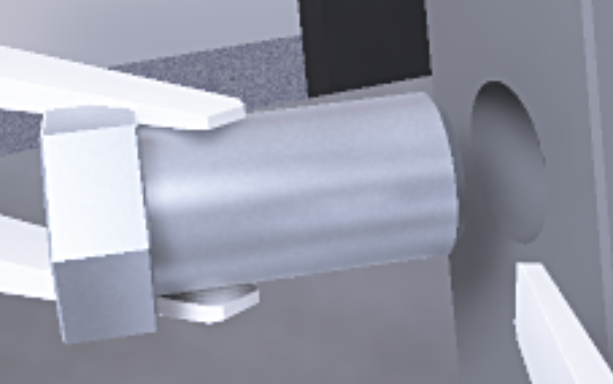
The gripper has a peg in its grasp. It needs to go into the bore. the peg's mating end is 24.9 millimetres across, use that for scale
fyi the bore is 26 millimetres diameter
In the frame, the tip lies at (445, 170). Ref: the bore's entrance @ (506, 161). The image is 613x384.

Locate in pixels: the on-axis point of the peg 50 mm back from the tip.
(121, 214)
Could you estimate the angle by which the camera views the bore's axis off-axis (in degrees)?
65°
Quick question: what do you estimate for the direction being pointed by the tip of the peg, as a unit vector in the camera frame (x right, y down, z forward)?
[0.98, -0.11, 0.14]
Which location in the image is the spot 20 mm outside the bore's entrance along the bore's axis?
(389, 184)
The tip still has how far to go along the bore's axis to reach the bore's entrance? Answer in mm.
11 mm
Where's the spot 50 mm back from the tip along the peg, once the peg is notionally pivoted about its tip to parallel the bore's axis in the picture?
(127, 231)
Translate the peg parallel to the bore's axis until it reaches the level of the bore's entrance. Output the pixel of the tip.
(511, 158)
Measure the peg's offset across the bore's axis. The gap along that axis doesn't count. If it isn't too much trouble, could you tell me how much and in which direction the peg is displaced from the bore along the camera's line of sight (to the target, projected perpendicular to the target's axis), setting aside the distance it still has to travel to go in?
2 mm toward the camera
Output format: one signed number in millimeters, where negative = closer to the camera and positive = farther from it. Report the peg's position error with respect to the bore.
-2
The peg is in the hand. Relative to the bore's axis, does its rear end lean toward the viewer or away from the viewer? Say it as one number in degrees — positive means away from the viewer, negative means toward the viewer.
7
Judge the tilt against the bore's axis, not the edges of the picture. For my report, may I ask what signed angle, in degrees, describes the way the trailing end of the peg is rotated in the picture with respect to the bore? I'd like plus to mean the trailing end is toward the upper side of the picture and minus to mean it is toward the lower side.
+3°
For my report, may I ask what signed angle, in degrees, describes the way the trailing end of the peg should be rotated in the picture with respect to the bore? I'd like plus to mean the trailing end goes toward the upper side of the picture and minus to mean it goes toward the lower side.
-3°
